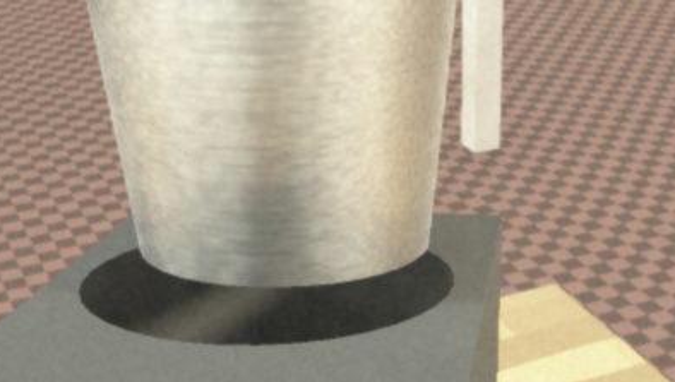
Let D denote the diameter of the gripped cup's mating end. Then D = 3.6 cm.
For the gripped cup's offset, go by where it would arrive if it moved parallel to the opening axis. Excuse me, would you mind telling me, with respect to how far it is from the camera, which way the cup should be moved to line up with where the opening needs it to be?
Nearer the camera

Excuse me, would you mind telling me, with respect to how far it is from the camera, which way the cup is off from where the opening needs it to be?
Too far from the camera

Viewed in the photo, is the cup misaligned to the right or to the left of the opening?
Right
